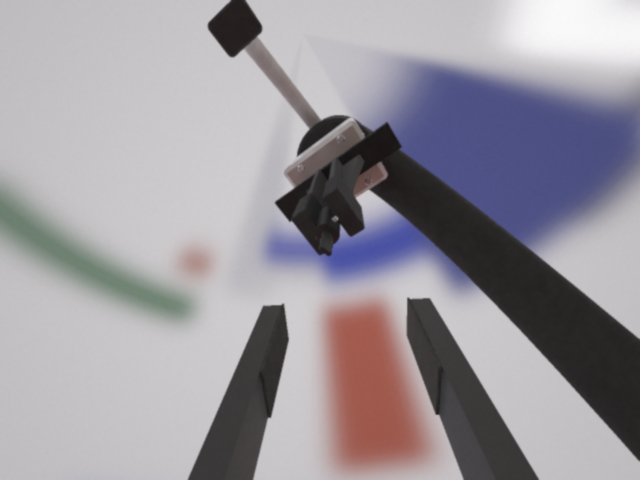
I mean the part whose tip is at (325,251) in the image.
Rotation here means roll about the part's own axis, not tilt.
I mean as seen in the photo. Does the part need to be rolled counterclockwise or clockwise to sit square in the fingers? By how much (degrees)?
18 degrees clockwise

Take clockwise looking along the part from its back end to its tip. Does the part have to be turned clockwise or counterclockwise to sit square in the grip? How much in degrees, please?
18 degrees counterclockwise

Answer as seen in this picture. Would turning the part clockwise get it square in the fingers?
Yes

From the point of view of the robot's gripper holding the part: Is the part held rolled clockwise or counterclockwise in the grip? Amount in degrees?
18 degrees clockwise
